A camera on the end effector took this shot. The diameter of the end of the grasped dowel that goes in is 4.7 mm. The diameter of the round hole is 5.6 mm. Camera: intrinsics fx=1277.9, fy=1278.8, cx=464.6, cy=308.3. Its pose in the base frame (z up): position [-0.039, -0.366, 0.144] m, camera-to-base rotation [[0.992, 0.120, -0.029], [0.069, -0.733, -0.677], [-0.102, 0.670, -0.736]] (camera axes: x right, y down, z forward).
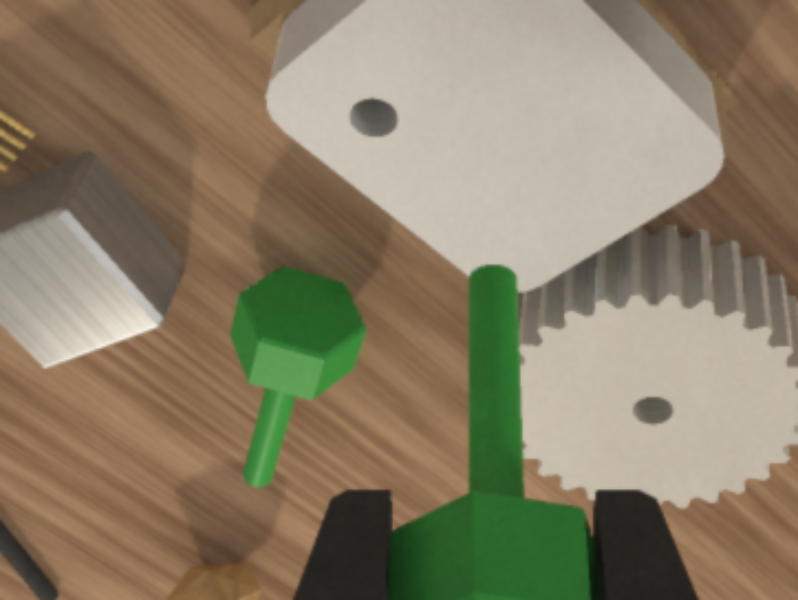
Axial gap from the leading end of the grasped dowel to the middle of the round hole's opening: 28.5 mm
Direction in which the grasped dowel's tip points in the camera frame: [0.00, -0.77, 0.64]

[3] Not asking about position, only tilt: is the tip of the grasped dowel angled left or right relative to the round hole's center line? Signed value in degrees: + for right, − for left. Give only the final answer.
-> -2.1

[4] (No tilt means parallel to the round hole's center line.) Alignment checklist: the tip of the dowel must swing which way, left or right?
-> right
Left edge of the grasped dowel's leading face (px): (468, 279)
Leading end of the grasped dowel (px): (492, 280)

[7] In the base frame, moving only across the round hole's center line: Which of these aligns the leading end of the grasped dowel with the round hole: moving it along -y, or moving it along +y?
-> -y

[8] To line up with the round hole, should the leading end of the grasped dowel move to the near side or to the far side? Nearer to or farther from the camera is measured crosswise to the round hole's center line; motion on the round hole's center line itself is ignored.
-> Far side

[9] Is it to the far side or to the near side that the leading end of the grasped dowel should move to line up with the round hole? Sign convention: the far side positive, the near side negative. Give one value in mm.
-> 4.2

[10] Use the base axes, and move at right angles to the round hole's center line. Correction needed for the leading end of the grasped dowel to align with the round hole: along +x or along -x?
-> -x
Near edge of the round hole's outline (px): (374, 98)

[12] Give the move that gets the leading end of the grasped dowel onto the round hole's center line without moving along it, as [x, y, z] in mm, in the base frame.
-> [-13.7, -4.0, 0.8]

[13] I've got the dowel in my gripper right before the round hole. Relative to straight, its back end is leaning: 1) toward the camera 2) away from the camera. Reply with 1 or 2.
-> 2

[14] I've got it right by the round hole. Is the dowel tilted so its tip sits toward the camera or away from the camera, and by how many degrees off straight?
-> Tip toward the camera, 3.6°
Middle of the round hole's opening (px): (373, 118)

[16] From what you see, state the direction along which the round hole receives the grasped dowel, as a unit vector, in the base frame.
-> [-0.08, 0.07, -0.99]
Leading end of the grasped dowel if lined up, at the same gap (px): (350, 299)
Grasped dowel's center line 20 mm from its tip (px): (495, 455)
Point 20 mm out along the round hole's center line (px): (358, 239)

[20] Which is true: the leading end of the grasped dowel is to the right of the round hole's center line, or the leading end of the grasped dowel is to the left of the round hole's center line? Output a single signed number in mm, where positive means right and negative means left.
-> 13.7

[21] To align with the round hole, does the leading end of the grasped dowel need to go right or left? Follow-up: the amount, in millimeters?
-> 13.7 mm left
